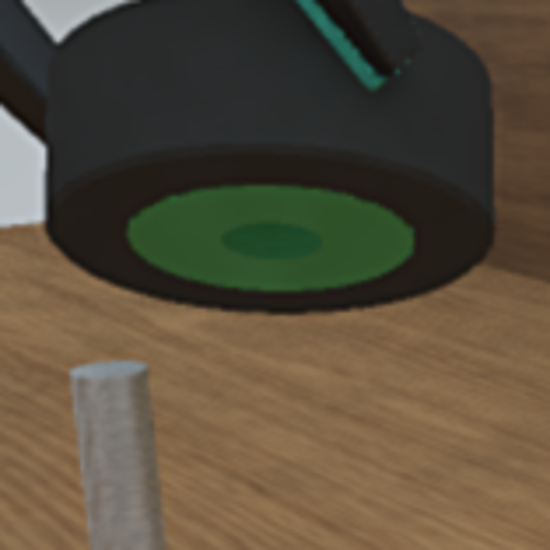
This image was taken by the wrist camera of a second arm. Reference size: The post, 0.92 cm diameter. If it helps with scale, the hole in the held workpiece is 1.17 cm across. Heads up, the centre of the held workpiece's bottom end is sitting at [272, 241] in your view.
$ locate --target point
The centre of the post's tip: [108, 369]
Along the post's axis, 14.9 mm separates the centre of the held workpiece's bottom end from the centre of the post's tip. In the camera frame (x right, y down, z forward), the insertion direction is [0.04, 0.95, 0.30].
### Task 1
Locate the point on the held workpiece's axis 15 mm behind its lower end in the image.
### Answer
[273, 122]

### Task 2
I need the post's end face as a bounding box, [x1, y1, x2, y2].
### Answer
[70, 361, 147, 377]

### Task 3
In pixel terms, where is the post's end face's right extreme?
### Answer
[147, 366]

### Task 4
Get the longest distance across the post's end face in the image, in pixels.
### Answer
78 px

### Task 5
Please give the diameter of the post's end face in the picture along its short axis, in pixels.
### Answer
15 px

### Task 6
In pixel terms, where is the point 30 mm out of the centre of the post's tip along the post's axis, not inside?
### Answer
[80, 115]

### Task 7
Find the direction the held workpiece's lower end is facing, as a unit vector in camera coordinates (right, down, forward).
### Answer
[0.03, 0.97, -0.22]

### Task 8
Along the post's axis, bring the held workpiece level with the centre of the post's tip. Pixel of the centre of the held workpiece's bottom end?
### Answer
[283, 367]

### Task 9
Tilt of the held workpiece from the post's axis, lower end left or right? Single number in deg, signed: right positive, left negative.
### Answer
-6.1

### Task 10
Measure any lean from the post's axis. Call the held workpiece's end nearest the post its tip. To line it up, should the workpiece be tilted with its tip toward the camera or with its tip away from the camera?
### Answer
Tilt it 29.9° with its tip away from the camera.

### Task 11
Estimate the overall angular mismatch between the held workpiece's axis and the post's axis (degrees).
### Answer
30.5°
